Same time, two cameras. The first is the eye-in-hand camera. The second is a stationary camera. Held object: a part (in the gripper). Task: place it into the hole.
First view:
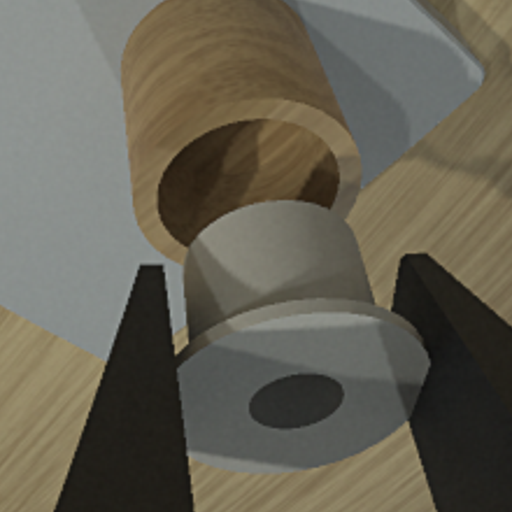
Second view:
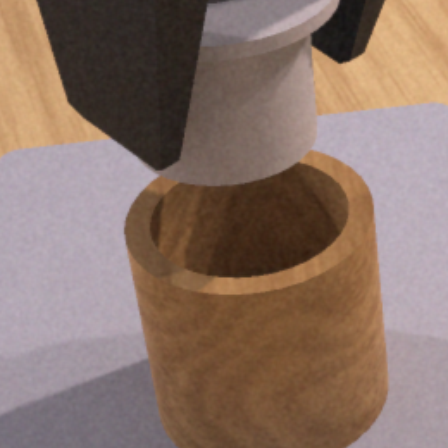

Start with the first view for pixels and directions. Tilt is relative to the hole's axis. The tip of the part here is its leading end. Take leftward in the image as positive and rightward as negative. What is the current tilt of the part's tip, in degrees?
-2°
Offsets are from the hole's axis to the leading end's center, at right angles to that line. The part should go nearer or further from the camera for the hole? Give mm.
Nearer, 1.6 mm.
